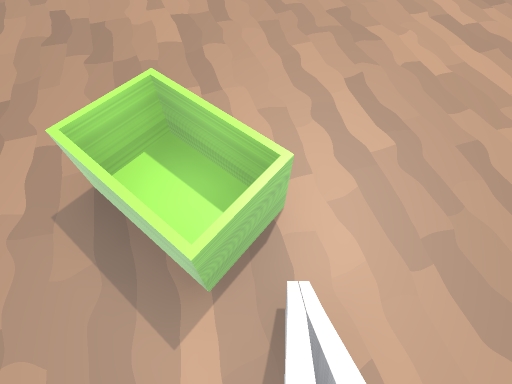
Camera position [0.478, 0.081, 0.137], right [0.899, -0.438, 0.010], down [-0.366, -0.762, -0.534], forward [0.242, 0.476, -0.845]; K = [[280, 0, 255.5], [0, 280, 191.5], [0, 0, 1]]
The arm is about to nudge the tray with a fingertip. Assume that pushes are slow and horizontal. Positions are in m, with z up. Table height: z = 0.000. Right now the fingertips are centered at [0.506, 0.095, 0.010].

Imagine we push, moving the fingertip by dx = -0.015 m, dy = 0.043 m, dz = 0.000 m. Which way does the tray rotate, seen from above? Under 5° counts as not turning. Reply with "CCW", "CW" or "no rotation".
no rotation

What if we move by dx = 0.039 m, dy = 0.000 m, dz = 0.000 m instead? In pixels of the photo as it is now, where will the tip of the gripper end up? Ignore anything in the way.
[368, 262]

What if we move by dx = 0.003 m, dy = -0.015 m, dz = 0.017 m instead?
[330, 326]

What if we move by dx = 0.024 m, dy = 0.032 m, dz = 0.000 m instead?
[306, 220]

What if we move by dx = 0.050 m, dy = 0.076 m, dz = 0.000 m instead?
[304, 144]
